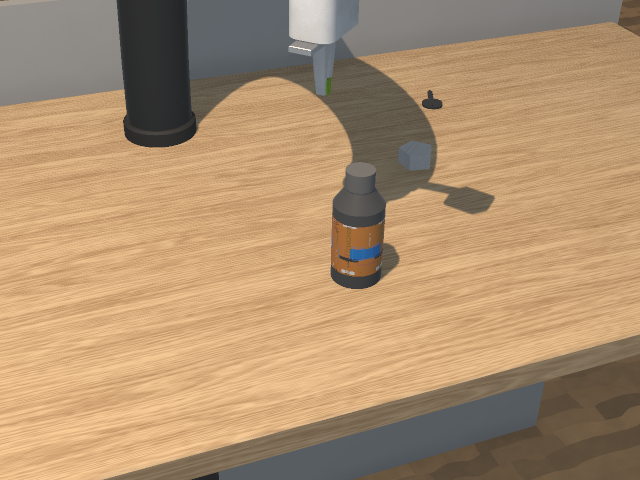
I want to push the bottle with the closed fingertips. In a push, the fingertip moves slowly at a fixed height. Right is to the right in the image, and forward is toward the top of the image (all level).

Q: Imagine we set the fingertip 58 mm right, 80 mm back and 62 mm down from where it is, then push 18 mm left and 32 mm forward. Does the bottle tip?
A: Yes
